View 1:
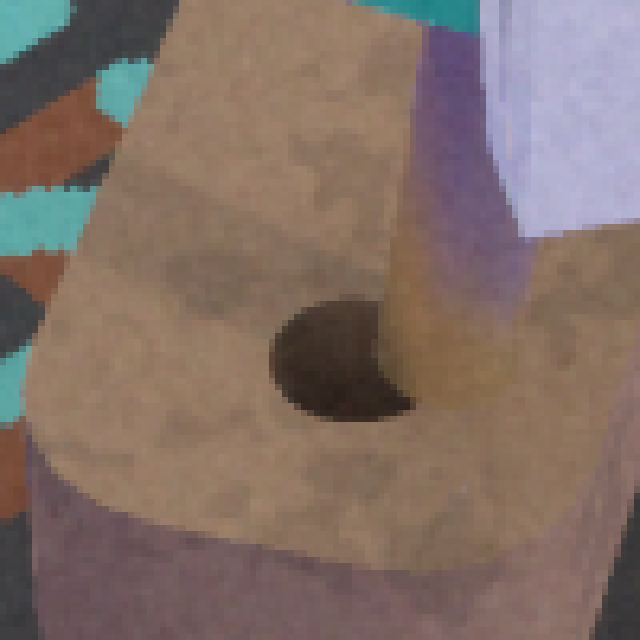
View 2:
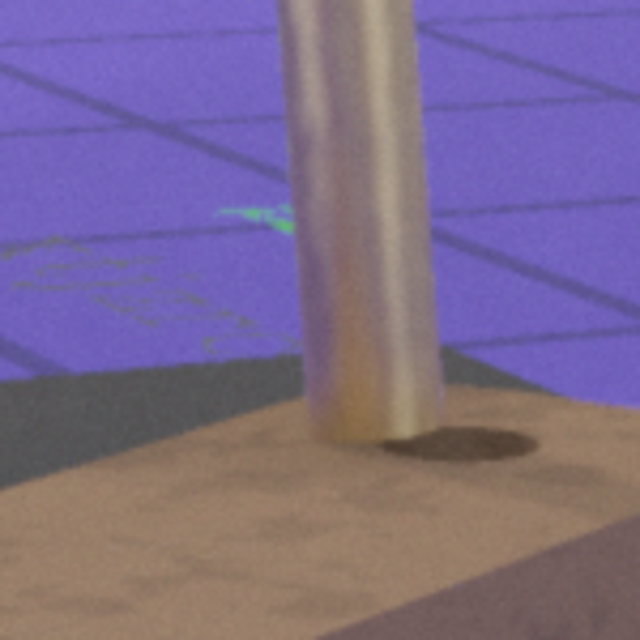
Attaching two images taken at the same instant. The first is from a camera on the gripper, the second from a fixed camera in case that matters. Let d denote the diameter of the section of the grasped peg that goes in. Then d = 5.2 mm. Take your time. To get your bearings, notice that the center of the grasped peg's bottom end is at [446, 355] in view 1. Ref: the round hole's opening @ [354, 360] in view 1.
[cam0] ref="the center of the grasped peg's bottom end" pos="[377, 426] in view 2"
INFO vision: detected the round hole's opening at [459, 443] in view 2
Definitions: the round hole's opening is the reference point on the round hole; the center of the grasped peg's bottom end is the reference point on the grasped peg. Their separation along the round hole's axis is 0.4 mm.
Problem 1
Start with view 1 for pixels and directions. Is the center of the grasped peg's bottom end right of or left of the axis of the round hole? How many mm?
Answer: Right, 3 mm
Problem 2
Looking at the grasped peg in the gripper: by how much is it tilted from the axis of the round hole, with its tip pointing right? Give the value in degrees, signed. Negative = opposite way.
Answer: -5
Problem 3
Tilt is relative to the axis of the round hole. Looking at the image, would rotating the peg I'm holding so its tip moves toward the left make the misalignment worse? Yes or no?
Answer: Yes
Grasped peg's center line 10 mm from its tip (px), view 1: [480, 152]
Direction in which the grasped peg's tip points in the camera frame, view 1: [-0.12, 0.63, 0.77]
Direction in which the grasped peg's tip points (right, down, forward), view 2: [0.05, 0.99, 0.14]
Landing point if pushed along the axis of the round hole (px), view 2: [376, 436]
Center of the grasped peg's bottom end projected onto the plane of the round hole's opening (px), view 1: [446, 363]
